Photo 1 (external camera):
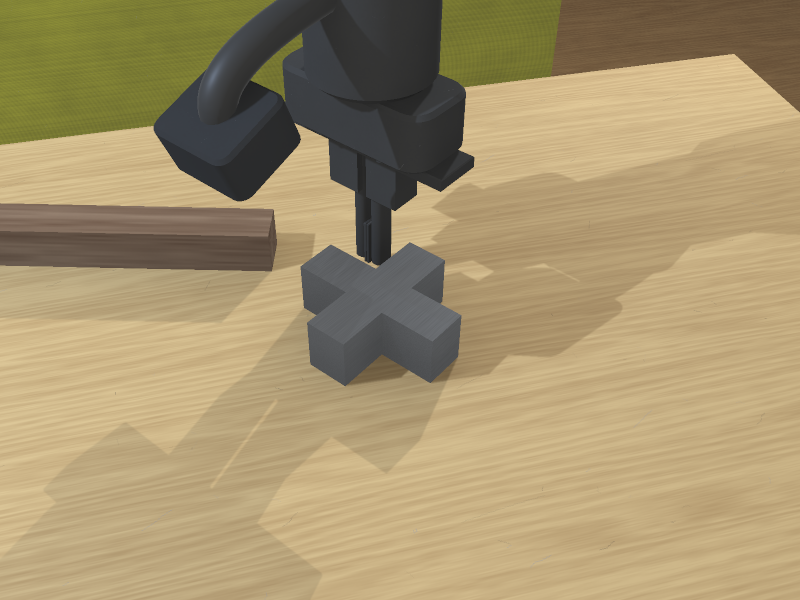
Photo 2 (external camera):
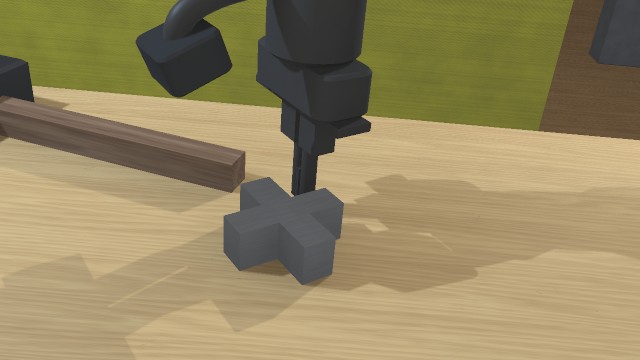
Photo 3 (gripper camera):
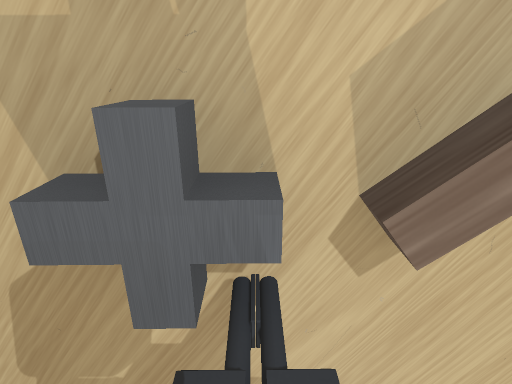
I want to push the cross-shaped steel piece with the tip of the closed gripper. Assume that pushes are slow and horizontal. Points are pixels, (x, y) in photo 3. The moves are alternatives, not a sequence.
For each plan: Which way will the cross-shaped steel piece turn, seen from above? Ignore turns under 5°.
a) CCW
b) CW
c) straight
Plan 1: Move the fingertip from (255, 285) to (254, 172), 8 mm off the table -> a
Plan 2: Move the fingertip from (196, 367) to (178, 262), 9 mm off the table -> c
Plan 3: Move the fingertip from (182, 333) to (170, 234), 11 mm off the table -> c
